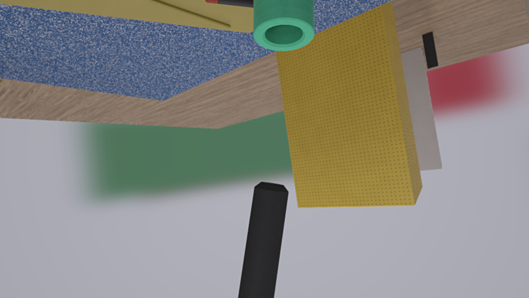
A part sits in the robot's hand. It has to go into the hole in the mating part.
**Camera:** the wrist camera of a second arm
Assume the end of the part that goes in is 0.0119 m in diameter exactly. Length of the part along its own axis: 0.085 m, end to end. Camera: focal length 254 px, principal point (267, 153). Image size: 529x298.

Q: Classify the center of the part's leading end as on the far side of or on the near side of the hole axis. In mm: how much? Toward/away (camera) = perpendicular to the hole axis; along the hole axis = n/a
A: 4.4 mm to the near side

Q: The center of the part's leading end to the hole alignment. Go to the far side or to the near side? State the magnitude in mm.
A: 4.4 mm to the far side

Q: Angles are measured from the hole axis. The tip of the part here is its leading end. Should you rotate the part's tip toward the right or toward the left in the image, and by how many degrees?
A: Toward the left, 8°
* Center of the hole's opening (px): (283, 37)
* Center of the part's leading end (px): (272, 183)
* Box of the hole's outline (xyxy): [264, 26, 302, 46]
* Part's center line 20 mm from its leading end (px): (263, 242)
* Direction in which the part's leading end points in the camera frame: [0.14, -0.99, 0.06]
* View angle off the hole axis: 61°
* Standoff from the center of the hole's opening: 54.6 mm
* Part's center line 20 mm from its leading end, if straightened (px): (272, 243)
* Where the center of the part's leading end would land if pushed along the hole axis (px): (272, 30)
